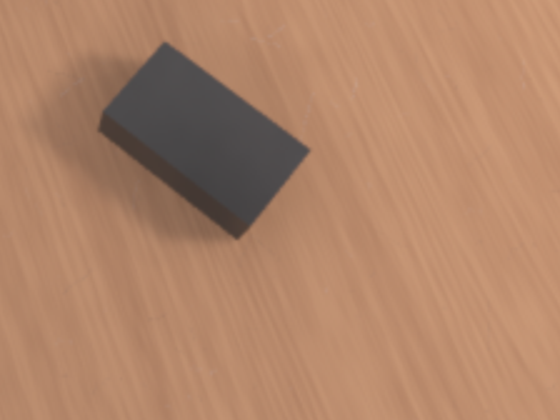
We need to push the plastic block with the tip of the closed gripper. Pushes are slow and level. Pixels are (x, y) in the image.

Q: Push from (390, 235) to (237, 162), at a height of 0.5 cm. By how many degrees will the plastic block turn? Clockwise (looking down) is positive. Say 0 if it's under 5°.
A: 0
